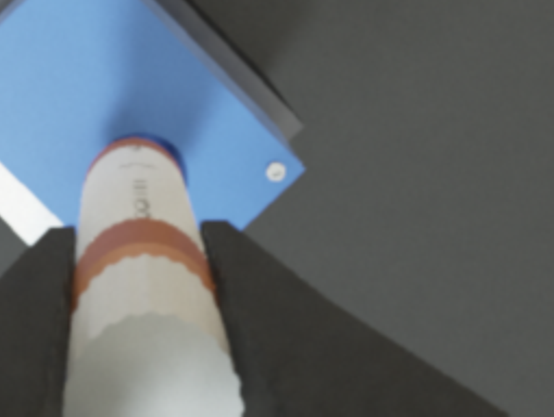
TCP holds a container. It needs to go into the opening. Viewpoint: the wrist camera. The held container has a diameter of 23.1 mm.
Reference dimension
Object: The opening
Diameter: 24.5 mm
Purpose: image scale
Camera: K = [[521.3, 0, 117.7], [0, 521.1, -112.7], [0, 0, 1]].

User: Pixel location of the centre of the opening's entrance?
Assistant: (139, 179)

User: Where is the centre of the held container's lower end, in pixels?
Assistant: (133, 186)

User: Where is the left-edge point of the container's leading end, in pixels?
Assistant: (92, 191)

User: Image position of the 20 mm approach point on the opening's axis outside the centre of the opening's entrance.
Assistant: (146, 238)

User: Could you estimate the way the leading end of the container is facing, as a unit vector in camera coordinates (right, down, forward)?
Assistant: [-0.01, 0.11, 0.99]

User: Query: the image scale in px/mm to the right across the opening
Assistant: 4.0

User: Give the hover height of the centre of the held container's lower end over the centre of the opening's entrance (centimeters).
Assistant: 0.8 cm

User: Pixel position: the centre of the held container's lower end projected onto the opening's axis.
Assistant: (142, 200)

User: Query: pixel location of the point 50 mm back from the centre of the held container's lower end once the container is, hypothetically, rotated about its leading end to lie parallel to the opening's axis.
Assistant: (156, 414)

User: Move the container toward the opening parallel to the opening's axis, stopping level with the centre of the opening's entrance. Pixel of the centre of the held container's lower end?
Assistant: (131, 167)

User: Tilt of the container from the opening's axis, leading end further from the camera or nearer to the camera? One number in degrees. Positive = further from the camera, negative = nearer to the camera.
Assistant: 10

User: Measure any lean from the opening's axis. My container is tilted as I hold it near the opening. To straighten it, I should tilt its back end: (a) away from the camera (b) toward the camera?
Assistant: a

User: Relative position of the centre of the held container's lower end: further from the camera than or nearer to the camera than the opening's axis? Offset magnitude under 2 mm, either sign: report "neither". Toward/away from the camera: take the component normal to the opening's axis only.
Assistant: Nearer

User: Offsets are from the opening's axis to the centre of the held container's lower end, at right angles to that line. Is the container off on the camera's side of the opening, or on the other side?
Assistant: the camera's side

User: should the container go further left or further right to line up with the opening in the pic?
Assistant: further right

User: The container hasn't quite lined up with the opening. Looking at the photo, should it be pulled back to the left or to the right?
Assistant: It should be pulled back to the right.

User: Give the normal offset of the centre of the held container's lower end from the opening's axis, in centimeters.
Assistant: 0.4 cm
